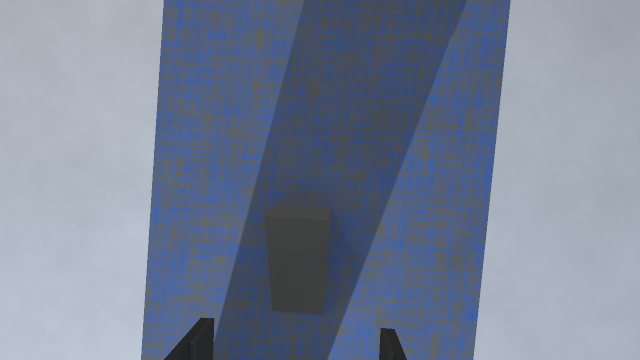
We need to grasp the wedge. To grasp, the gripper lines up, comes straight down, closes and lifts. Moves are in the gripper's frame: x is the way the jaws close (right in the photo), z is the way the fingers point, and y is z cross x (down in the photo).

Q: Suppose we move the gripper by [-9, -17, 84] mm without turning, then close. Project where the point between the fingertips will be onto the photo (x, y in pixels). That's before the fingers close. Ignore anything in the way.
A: [297, 247]

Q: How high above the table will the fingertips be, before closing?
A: 31 mm

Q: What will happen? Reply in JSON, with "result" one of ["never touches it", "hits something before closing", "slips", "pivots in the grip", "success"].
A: {"result": "success"}

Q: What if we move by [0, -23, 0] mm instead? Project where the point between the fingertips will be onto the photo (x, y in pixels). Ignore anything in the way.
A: [298, 290]
